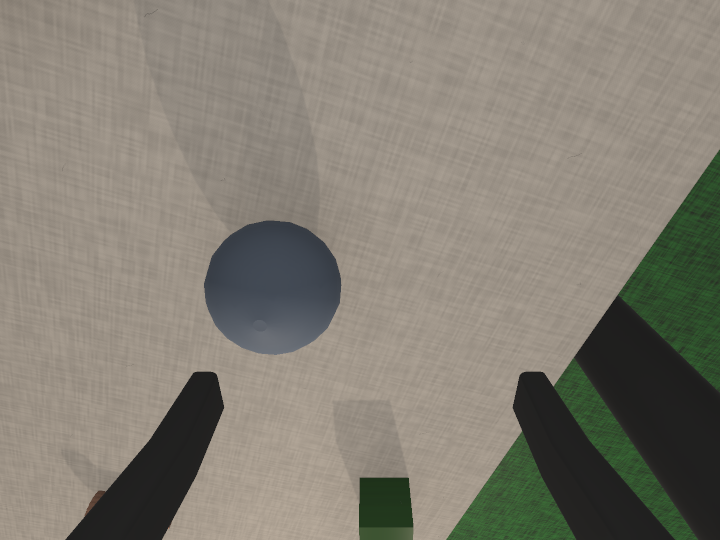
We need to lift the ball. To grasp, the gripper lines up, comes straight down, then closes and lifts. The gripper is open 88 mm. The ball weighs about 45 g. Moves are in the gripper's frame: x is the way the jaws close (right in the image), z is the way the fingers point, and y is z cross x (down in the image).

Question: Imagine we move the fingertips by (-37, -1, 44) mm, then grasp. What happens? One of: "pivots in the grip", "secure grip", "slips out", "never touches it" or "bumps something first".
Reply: secure grip

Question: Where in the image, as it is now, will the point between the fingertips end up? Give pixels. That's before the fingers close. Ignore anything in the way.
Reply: (273, 308)

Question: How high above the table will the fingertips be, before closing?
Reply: 32 mm

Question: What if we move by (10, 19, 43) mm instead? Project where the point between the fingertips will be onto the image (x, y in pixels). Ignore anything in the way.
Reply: (391, 349)

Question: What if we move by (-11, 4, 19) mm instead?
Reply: (336, 360)

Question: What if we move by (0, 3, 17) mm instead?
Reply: (367, 361)

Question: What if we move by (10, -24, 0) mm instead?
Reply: (402, 325)

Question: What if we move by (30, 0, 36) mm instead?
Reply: (448, 322)

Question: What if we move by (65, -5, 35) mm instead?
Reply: (546, 311)

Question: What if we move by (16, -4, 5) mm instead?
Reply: (419, 370)
